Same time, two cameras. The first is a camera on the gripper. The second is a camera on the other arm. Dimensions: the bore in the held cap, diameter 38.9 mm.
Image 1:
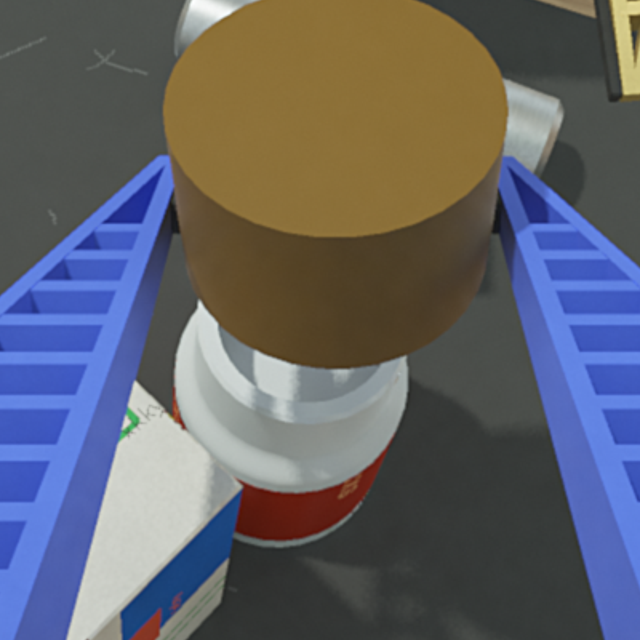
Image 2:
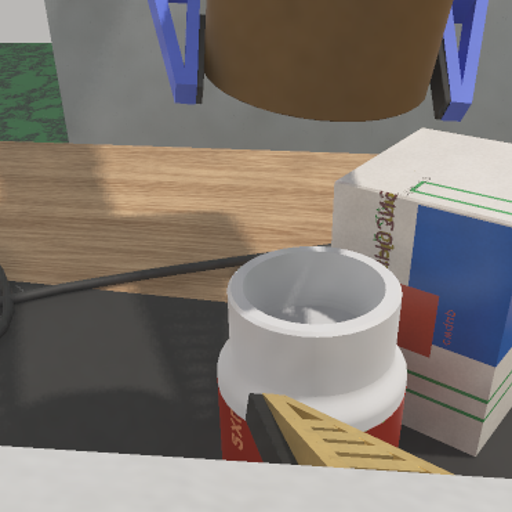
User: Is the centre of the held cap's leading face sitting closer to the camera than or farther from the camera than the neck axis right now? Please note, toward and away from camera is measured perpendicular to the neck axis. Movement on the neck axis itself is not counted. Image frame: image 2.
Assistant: Farther
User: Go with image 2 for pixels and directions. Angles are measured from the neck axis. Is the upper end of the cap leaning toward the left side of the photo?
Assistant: No
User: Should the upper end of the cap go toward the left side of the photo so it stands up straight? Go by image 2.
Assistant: Yes
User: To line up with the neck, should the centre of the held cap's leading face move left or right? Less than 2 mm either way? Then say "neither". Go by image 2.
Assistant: neither
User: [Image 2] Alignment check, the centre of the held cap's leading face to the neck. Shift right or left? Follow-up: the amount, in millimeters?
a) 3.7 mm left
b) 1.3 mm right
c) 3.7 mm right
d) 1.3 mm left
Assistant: b
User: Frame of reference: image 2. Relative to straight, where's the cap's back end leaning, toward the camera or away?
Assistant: It's leaning toward the camera.
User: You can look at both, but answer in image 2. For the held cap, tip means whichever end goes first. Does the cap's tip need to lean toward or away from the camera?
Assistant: It needs to lean toward the camera.
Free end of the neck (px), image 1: (305, 318)
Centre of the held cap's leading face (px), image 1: (336, 237)
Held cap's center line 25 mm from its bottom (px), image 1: (336, 120)
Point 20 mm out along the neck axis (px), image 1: (318, 263)
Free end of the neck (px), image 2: (313, 284)
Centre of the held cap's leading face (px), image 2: (313, 74)
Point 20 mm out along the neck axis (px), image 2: (316, 200)
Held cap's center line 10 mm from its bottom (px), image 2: (322, 20)
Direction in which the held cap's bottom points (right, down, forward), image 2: [-0.07, 0.75, 0.65]
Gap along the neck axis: 42.6 mm
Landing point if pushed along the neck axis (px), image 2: (308, 266)
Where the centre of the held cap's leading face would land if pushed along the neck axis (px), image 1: (304, 362)
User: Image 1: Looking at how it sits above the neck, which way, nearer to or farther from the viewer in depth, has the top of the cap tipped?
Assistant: Away from the viewer
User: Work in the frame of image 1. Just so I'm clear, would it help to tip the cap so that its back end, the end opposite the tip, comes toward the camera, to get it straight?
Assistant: Yes
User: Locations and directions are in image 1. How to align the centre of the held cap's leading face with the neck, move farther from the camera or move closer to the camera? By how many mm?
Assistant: Farther, 8.2 mm
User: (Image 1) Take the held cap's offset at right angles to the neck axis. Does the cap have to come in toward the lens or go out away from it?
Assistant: out
